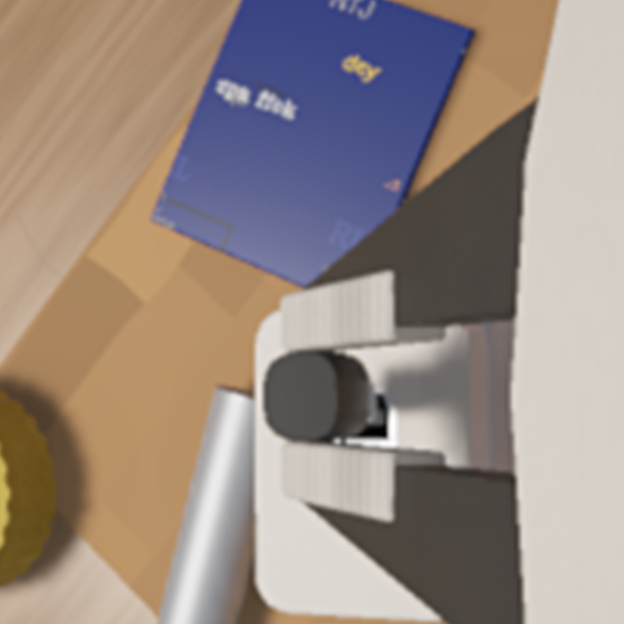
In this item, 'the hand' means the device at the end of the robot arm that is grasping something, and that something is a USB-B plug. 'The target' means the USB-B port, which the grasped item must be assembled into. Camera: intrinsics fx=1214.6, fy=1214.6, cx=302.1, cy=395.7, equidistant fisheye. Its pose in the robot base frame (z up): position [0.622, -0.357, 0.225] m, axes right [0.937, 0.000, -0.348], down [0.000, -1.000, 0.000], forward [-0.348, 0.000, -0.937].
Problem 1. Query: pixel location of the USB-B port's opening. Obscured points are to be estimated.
x=365, y=417

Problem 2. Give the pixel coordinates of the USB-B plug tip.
x=350, y=395

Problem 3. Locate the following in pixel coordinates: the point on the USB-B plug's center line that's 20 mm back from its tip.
x=323, y=396

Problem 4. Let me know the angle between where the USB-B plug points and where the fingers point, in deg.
33

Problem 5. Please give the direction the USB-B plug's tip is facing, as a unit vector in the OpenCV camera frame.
[0.23, -0.01, 0.97]

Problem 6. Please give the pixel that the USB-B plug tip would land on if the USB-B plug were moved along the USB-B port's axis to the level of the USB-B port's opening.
x=367, y=395

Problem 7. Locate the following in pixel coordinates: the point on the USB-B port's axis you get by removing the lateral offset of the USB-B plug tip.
x=347, y=418

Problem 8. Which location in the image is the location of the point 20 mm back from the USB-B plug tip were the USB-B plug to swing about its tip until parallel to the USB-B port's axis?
x=304, y=395

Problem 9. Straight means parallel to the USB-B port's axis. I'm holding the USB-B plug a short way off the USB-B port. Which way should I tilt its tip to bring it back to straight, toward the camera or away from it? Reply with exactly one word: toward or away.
toward

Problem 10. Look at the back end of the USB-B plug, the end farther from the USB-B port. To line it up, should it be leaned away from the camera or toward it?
Away

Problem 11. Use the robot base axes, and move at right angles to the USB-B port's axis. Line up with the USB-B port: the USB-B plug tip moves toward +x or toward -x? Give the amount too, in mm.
0 mm

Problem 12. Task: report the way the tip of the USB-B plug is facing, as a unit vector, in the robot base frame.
[-0.13, 0.01, -0.99]

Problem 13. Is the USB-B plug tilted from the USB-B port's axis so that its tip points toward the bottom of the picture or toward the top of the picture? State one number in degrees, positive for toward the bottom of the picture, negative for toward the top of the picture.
-1

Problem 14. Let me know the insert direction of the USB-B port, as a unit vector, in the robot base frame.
[0.00, 0.00, -1.00]
